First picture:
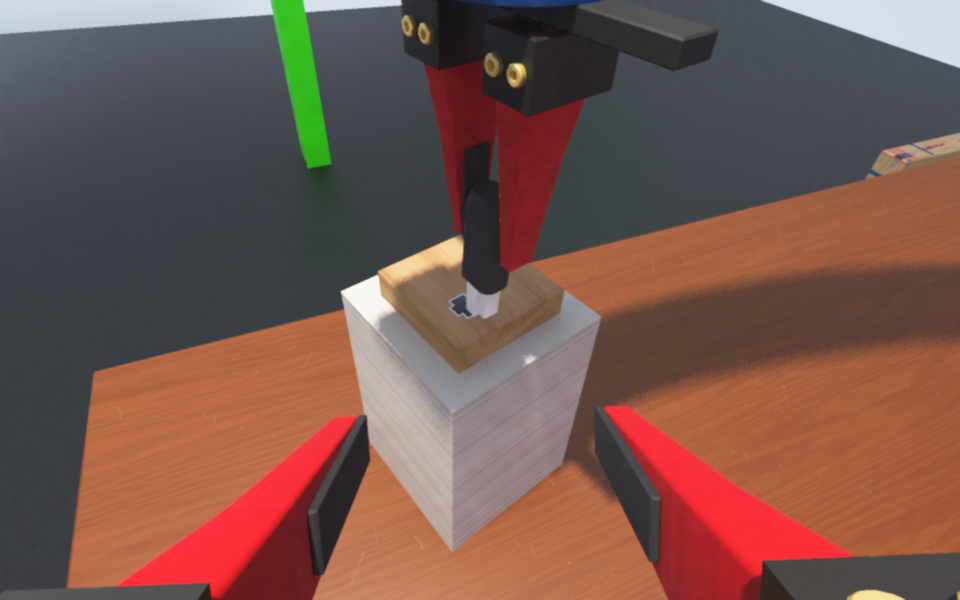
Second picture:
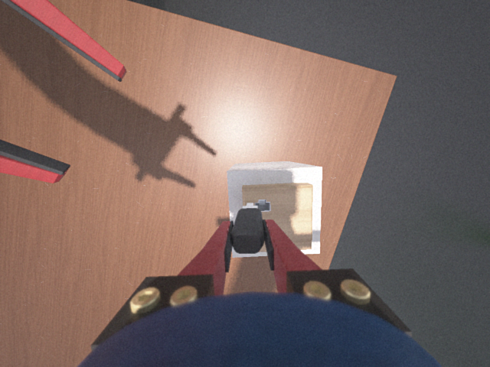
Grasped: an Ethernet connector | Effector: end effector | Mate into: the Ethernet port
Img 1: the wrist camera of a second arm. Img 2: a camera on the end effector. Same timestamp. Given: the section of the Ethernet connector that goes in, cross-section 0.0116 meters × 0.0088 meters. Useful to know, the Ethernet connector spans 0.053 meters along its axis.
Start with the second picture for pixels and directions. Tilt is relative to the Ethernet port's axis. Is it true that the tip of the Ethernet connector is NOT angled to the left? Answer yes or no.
yes

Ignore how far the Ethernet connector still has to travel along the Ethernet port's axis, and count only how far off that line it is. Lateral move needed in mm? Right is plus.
10 mm

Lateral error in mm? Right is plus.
-10 mm
